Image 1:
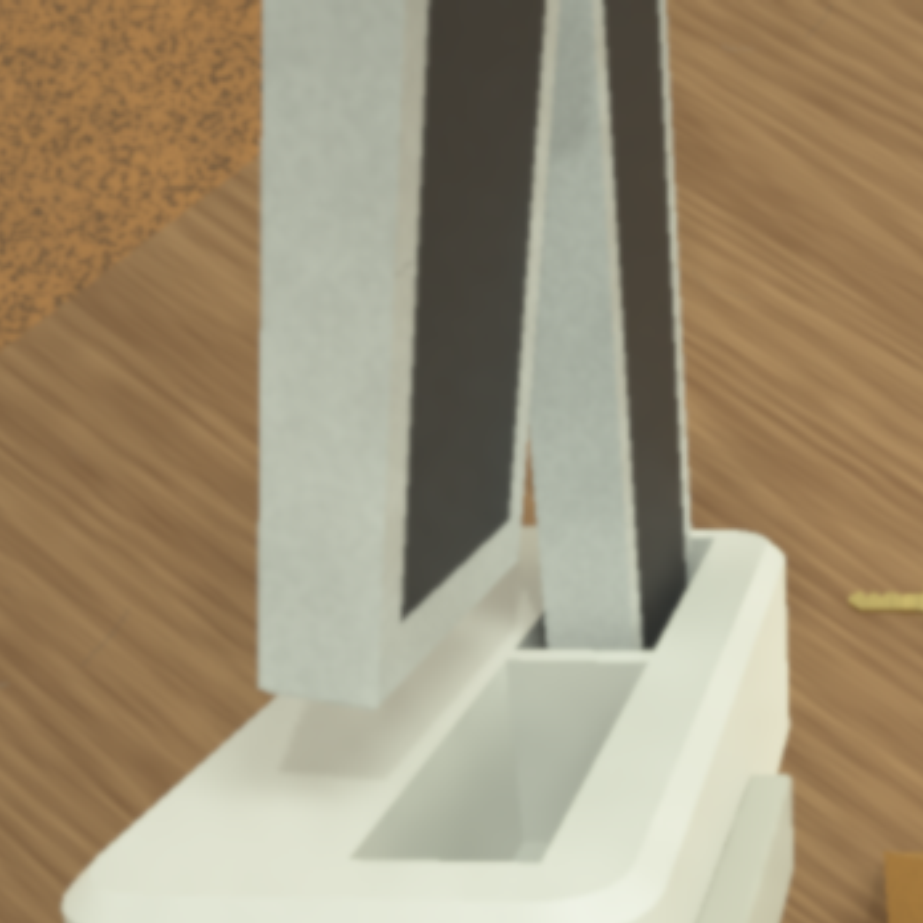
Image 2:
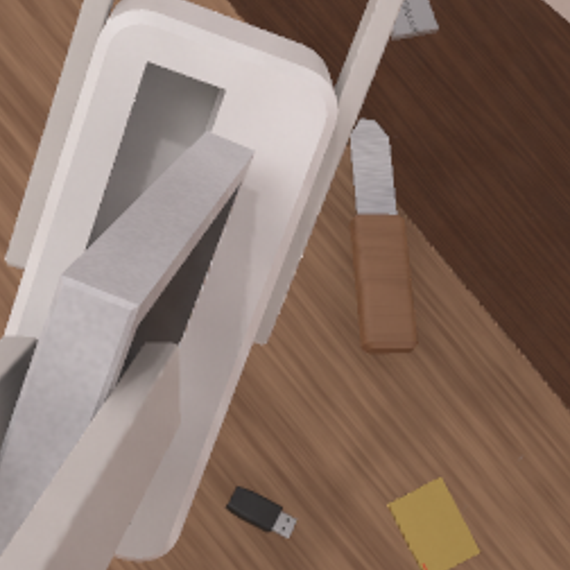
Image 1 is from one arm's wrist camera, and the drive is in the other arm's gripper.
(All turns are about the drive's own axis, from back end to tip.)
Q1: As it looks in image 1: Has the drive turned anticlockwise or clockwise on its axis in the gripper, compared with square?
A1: Clockwise
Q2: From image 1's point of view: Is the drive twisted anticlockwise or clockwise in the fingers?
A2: Clockwise
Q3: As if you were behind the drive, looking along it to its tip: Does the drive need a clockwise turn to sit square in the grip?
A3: No
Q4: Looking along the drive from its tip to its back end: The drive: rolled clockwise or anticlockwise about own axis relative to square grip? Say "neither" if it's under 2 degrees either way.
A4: Anticlockwise
